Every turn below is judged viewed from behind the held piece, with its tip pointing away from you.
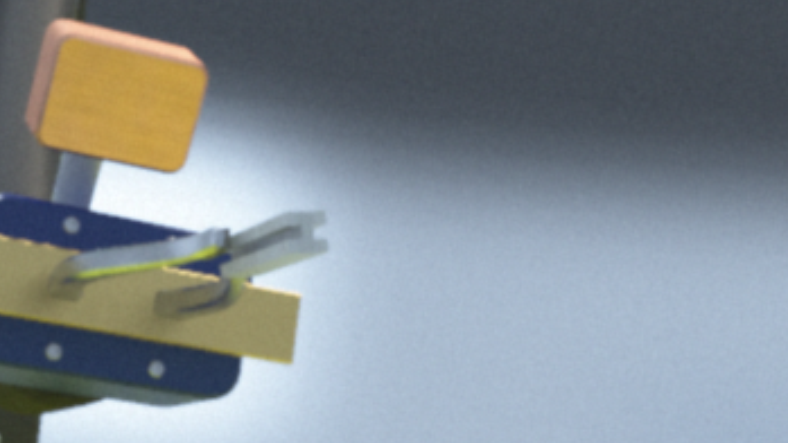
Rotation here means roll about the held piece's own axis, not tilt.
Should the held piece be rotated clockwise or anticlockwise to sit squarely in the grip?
anticlockwise
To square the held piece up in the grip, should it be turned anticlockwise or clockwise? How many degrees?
13 deg anticlockwise
